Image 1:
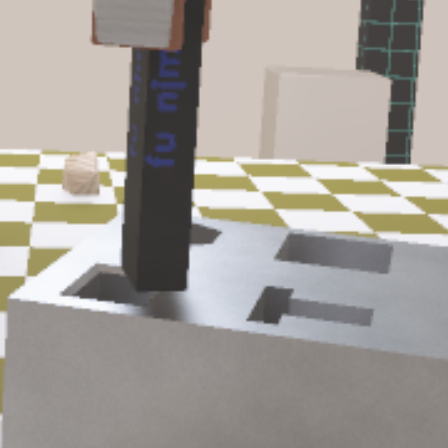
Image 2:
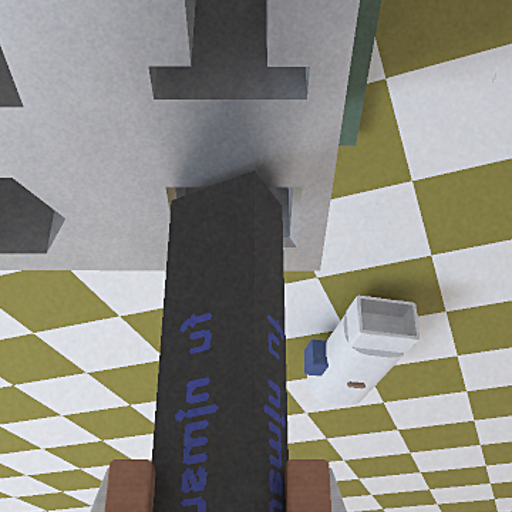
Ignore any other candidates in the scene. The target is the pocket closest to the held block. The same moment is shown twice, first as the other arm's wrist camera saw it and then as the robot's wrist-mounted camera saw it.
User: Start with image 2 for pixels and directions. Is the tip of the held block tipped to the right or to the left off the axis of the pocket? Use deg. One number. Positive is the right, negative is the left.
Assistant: 0

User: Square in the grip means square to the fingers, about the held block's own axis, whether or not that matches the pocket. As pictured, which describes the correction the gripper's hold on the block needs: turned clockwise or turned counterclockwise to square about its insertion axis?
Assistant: It needs to be turned clockwise.

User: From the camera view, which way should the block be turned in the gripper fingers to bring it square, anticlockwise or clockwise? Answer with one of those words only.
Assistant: clockwise

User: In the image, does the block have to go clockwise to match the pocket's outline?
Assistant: Yes.

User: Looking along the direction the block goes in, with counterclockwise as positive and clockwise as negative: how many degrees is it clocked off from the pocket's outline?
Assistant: 28°

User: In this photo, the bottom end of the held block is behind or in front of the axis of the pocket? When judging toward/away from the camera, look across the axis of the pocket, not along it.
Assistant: in front

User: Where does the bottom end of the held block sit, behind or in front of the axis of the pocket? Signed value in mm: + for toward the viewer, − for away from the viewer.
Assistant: 7.8

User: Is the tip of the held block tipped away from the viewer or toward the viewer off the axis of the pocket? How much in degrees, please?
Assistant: 0°

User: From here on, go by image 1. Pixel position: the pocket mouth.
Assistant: (118, 283)

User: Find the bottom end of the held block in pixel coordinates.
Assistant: (152, 279)

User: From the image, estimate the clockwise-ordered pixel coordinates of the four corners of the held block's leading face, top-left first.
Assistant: (122, 268), (167, 267), (184, 290), (137, 292)

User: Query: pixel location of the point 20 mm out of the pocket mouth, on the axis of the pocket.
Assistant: (123, 201)

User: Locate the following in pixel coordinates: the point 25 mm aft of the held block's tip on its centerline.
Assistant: (158, 176)

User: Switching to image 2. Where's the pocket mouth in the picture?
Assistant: (235, 219)

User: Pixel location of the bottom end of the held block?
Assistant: (227, 201)

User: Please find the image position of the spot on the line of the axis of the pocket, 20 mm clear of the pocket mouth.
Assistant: (233, 298)

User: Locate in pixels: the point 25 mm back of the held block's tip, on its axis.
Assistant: (224, 306)

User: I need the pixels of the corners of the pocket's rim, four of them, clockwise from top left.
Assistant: (174, 192), (293, 192), (289, 243), (182, 242)

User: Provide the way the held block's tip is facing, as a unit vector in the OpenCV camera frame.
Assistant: [0.00, -0.87, 0.49]

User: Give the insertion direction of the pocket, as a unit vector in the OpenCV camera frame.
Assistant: [0.00, -0.87, 0.50]

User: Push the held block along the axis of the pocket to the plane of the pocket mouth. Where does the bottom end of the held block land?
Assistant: (227, 195)

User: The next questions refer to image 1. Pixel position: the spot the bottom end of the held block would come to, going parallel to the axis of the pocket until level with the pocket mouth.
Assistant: (152, 286)

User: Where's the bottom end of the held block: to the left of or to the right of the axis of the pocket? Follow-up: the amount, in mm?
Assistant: 8.0 mm right

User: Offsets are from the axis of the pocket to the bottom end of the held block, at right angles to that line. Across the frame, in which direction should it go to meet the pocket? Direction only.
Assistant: left
